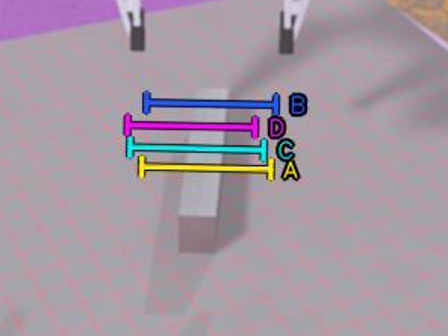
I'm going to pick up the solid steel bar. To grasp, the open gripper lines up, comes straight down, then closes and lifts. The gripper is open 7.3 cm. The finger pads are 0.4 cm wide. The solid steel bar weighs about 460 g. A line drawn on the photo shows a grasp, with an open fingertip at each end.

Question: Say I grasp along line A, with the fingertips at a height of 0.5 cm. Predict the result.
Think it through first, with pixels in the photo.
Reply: Open fingertips: (141, 166) and (270, 169)
Way in: clear.
The fingers overlap it by 1.9 cm from their tips.
Width at the pads: 1.8 cm
Once gripped, the pads press on it head-on.
Weight: about 460 g
Center of mass: (205, 165), 0.8 cm horizontally from the middle of where it's gripped
The pads can hold that.
Answer: It's held firmly, and lifts cleanly.
